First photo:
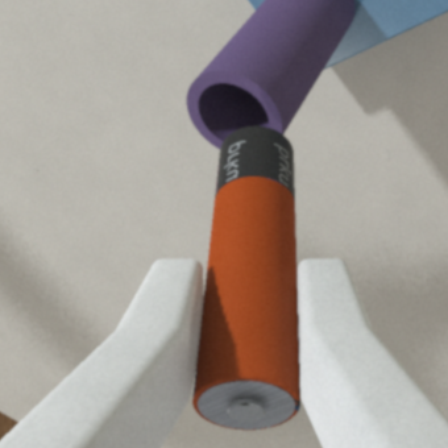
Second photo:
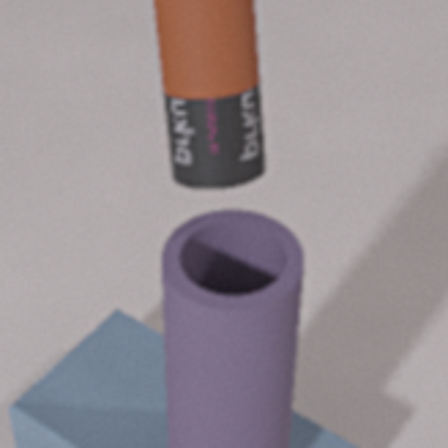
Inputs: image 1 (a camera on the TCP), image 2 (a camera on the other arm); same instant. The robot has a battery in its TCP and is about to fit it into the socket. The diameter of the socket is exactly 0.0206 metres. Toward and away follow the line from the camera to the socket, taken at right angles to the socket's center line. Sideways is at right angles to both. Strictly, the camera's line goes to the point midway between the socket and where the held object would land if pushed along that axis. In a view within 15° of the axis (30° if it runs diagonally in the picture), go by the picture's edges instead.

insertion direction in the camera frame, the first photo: [0.36, -0.60, 0.71]
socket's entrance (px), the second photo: (232, 257)
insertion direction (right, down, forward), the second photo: [0.04, 0.69, 0.72]
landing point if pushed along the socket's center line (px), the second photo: (218, 217)
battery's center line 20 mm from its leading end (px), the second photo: (210, 72)

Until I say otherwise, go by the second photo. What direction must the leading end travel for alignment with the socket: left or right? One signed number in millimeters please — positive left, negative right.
-3

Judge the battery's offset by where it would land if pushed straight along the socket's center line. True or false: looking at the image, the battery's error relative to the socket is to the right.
False
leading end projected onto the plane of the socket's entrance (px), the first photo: (273, 127)

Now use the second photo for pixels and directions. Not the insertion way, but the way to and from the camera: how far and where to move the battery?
11 mm closer to the camera

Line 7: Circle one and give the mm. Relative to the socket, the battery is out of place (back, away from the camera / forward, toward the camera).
Back, away from the camera, 11 mm

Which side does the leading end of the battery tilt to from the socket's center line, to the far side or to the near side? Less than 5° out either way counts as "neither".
near side

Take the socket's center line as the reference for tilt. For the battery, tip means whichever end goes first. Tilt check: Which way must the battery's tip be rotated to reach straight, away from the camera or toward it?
The tip must be rotated 21° away from the camera.
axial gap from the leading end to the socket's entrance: 11 mm
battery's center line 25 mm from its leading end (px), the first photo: (253, 229)
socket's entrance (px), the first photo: (233, 116)
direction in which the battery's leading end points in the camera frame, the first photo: [0.00, -0.66, 0.76]

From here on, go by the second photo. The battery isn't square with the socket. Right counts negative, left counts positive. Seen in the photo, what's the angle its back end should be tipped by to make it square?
-5°
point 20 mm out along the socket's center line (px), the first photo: (198, 163)
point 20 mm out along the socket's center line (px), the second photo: (234, 178)
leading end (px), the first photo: (256, 153)
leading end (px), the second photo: (219, 174)

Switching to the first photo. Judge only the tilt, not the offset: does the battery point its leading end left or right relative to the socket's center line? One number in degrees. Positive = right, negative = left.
-19

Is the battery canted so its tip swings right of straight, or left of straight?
Left
